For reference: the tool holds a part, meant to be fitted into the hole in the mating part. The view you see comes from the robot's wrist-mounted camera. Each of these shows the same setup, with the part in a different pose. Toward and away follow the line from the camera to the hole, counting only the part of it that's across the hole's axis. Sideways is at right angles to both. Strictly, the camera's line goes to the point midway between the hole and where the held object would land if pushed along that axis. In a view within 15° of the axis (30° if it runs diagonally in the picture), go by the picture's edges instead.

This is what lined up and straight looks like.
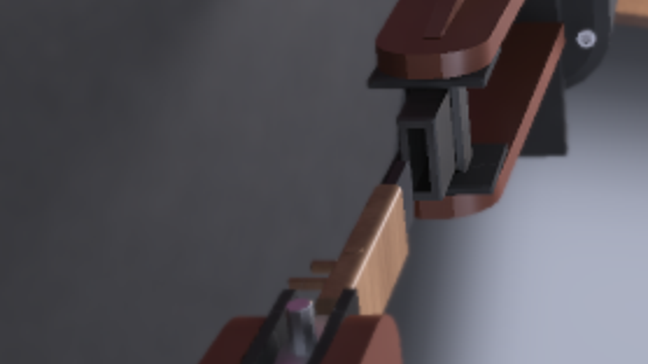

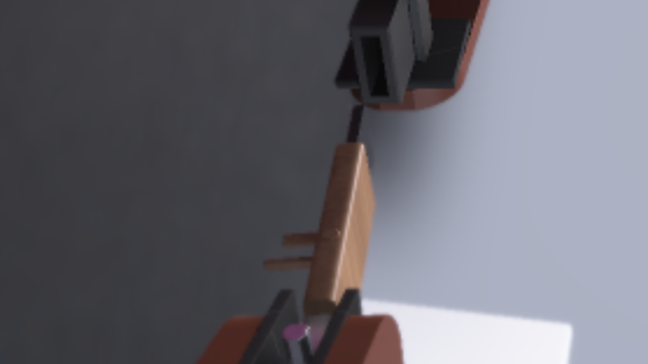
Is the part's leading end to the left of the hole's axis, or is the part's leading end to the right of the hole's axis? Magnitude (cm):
Right, 0.1 cm

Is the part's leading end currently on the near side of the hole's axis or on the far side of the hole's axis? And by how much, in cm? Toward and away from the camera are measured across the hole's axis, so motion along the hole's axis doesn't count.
Far side, 0.6 cm

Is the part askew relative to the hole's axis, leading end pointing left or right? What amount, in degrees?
Left, 4 degrees
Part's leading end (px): (364, 128)
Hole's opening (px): (374, 67)
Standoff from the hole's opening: 0.9 cm

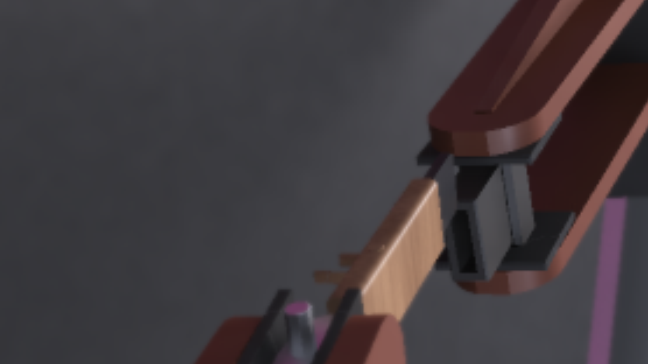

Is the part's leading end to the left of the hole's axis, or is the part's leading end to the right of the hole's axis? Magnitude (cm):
Left, 0.8 cm

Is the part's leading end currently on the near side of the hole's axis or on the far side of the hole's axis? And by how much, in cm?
Near side, 1.0 cm

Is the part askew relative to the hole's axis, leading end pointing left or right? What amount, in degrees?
Left, 2 degrees
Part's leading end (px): (450, 178)
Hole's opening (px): (463, 241)
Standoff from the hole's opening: 0.1 cm

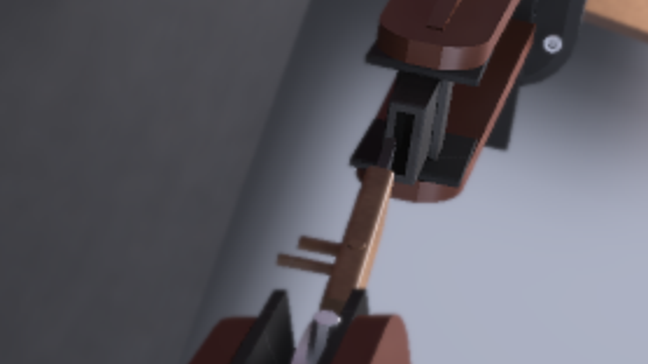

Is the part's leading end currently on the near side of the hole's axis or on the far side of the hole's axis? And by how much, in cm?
Near side, 0.5 cm

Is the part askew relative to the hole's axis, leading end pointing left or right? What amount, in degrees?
Left, 5 degrees
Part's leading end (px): (387, 161)
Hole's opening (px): (401, 143)
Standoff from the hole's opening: 1.8 cm

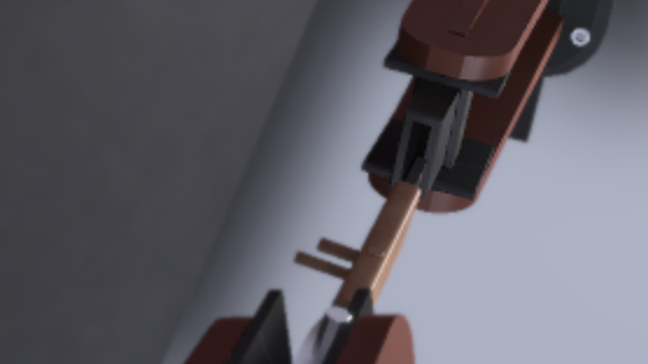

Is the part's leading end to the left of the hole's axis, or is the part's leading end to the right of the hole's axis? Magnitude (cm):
Right, 0.2 cm

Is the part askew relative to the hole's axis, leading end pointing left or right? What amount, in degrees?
0 degrees
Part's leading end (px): (415, 181)
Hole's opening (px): (415, 154)
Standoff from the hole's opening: 0.9 cm

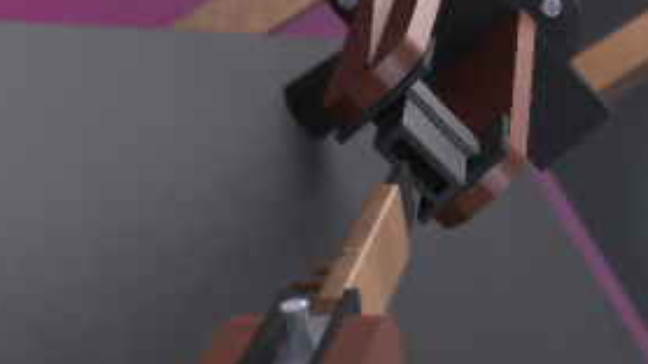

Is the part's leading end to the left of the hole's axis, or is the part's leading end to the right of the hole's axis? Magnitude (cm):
Left, 0.1 cm

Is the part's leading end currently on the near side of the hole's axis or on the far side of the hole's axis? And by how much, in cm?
Far side, 0.1 cm

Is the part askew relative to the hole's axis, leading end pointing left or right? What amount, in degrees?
Right, 7 degrees
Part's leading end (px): (407, 186)
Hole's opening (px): (419, 166)
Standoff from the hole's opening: 0.8 cm
